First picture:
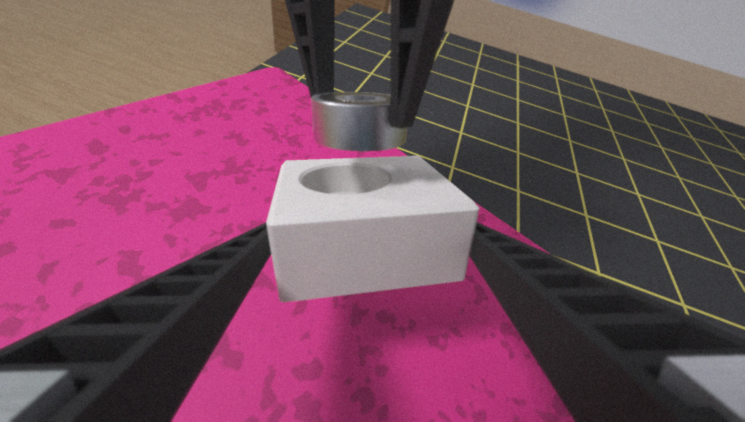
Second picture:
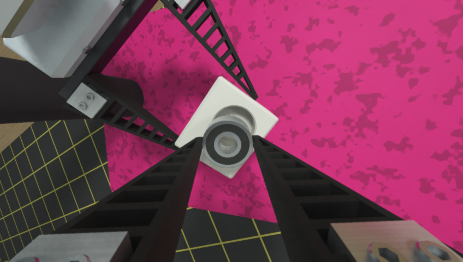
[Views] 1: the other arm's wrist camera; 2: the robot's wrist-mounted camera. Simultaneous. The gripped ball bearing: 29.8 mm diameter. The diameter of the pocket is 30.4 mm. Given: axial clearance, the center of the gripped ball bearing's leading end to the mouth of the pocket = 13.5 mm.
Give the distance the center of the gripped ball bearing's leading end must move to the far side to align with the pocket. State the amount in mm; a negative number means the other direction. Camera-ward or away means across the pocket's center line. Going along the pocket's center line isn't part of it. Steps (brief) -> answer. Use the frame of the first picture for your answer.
The first picture: leading end at (360, 137), pocket at (345, 176)
The second picture: leading end at (228, 138), pocket at (233, 127)
Let g be the gap along the axis, d the offset away from the first picture's camera, and s the offset to the right in the first picture
s ≈ 5.0 mm
In the first picture it looks 12.3 mm out along the axis: 0.94 g + 0.34 d - 0.01 s = 12.3
In the second picture it looks 6.0 mm out along the axis: 0.29 g + 0.75 d + 0.6 s = 6.0
Solving: g = 13.6 mm, d = -1.3 mm
Answer: 1.3
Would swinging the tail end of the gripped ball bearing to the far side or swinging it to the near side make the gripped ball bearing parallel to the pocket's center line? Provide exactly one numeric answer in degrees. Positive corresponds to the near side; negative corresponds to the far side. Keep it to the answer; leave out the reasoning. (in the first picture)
-2
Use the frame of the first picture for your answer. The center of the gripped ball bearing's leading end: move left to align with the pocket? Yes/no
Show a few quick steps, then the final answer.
Leading end at (360, 137), pocket at (345, 176)
Gap along the axis ≈ 13.5 mm
Pushed straight in, it lands at (360, 177)
Its miss has a component of 14.4 px right
Scale that way ≈ 2.89 px/mm
Offset = 14.4 / 2.89 = 5.0 mm
Answer: yes
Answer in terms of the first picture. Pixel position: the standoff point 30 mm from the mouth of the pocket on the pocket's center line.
(343, 81)
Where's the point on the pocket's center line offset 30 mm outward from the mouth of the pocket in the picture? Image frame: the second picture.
(236, 143)
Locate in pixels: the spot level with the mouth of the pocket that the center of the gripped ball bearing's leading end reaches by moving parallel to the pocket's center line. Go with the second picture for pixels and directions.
(227, 131)
